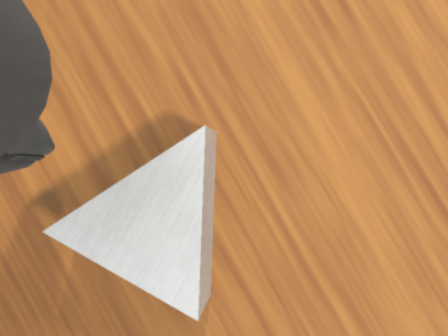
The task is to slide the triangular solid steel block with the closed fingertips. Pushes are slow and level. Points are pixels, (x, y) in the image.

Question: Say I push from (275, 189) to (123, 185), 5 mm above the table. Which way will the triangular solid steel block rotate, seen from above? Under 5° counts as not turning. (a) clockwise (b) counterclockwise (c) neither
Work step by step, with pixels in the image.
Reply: In the image, it goes mostly left.
The center of mass is at (159, 219). Projected to the push's height, it's at (166, 216).
The push's line passes above the center of mass.
Pushing left, above the center of mass, turns it counterclockwise.
Answer: b
